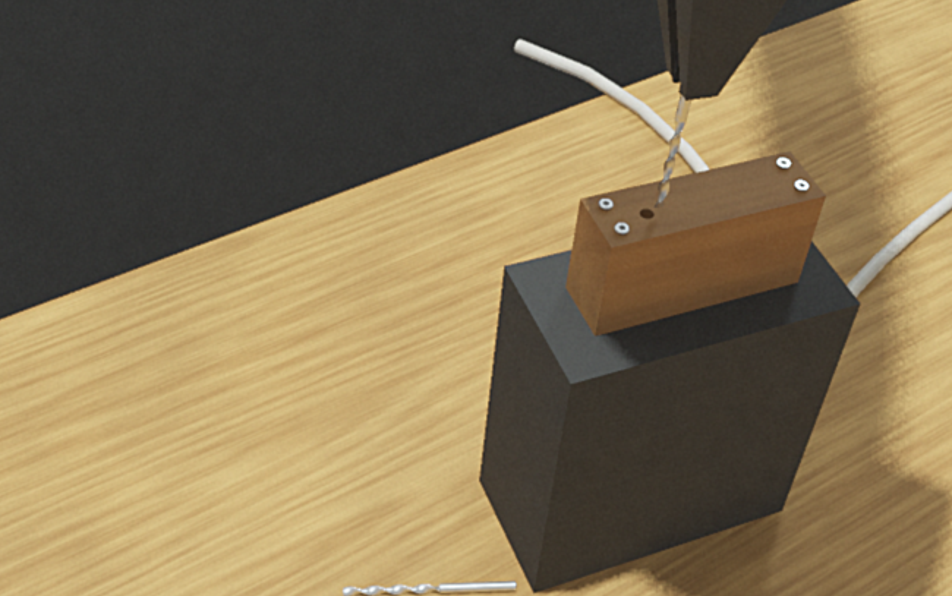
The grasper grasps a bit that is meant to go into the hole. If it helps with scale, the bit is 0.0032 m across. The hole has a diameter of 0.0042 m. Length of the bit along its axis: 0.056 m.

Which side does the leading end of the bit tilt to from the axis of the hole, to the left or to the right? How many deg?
left, 1°

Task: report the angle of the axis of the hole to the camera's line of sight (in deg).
48°

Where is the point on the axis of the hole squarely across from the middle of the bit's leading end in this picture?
(648, 207)

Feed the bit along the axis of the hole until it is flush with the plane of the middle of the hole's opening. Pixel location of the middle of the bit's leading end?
(657, 212)

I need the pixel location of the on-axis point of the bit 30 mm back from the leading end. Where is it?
(679, 122)

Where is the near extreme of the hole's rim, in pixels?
(645, 218)

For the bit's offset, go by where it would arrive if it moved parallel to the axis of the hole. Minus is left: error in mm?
3 mm

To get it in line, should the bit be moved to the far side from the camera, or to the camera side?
To the camera side, 1 mm.

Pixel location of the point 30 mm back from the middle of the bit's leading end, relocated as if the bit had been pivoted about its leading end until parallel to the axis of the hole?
(676, 122)

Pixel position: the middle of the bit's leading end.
(658, 205)

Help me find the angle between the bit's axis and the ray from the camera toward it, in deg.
49°

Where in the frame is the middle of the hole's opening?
(646, 213)
